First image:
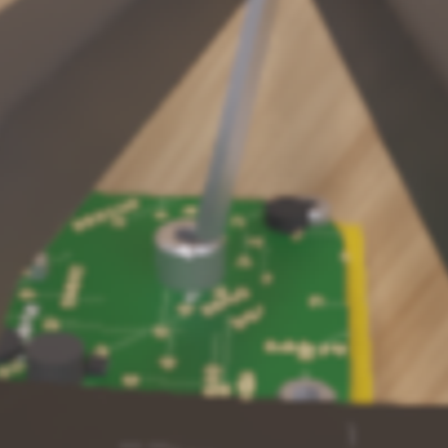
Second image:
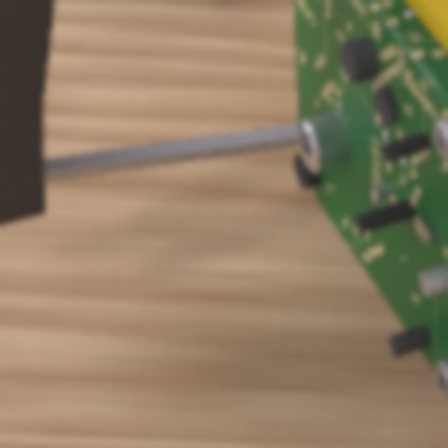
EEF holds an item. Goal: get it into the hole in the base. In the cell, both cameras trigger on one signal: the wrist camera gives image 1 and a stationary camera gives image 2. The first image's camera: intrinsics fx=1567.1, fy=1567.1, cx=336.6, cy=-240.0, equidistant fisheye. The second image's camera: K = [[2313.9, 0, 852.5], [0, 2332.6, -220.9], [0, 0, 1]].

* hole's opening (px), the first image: (189, 234)
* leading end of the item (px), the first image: (207, 235)
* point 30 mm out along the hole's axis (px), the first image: (189, 20)
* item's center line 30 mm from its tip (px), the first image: (256, 30)
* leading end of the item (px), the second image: (298, 134)
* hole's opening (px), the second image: (306, 146)
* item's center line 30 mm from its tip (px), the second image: (111, 161)
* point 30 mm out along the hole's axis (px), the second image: (128, 199)
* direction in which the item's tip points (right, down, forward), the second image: [0.92, -0.08, 0.38]
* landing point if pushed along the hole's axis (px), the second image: (300, 134)
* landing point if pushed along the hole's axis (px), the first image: (207, 239)
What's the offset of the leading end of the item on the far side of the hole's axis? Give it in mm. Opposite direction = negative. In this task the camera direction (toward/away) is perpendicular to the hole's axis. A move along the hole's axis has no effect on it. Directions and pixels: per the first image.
-1.2
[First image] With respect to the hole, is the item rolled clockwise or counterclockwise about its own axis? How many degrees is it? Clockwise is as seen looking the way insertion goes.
Hard to tell from this view: somewhere between 27.0° clockwise and 12.0° counterclockwise. A closer look or another angle would help.
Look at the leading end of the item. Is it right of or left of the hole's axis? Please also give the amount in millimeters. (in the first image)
right, 2.3 mm
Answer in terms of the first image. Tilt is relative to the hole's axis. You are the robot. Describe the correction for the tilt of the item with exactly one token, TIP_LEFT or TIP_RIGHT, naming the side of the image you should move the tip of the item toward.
TIP_RIGHT
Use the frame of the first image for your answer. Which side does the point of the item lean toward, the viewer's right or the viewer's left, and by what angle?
The viewer's left, 11.2°
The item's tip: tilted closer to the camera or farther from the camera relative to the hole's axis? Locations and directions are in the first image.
farther
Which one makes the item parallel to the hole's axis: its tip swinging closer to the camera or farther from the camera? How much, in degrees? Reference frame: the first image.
closer, 2.7°
